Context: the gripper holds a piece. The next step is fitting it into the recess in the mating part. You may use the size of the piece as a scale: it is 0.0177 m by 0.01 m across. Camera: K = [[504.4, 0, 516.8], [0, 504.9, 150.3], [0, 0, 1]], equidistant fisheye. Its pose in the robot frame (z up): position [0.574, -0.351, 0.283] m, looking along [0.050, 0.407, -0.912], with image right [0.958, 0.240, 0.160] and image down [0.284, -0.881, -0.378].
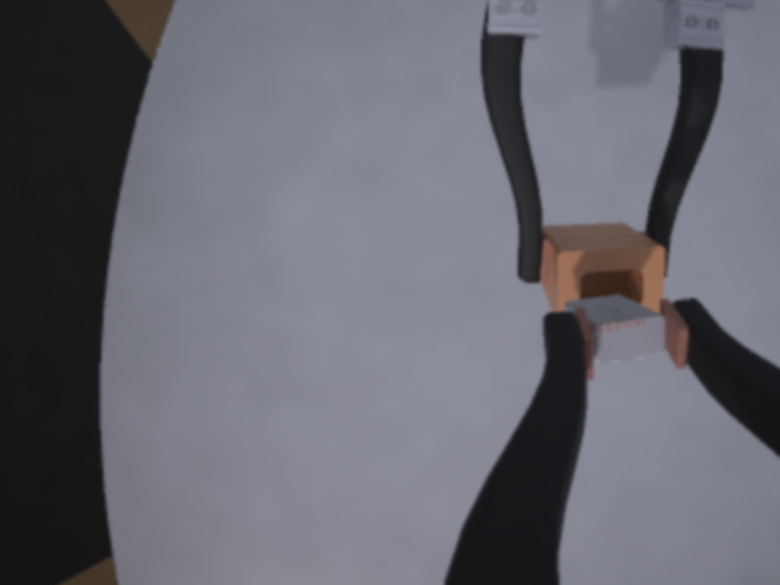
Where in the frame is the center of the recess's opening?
(612, 290)

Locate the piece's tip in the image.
(594, 314)

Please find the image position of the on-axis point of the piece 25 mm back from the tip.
(624, 334)

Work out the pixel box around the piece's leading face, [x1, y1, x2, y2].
[563, 293, 624, 335]

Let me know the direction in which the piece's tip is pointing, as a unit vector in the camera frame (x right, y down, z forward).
[-0.14, 0.11, 0.98]

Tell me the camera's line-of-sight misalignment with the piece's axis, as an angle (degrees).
20.8 degrees

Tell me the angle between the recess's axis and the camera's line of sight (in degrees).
22.9 degrees

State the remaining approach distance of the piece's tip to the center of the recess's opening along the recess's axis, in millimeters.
11.5 mm

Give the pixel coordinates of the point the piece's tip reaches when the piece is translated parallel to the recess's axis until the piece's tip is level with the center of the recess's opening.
(586, 301)

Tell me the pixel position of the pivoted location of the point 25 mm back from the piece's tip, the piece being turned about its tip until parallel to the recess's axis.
(616, 349)

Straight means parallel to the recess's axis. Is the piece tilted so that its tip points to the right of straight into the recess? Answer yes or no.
no

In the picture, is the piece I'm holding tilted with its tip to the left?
Yes

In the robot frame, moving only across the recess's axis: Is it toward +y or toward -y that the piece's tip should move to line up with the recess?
+y

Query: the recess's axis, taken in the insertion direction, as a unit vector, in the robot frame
[-0.02, 0.42, -0.91]

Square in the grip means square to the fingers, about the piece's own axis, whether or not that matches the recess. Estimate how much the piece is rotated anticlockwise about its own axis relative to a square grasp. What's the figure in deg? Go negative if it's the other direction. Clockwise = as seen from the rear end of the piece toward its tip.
+0.5

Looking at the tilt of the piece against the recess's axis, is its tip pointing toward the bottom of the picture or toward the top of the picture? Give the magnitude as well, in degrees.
down, 8.3 degrees

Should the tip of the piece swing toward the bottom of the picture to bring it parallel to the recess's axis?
no

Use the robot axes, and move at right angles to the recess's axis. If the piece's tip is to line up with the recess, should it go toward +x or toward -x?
+x

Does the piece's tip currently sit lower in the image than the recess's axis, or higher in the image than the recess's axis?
lower

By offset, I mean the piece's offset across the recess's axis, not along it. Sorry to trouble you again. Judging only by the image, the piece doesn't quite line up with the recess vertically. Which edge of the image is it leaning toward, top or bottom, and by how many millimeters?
Bottom, 3.4 mm
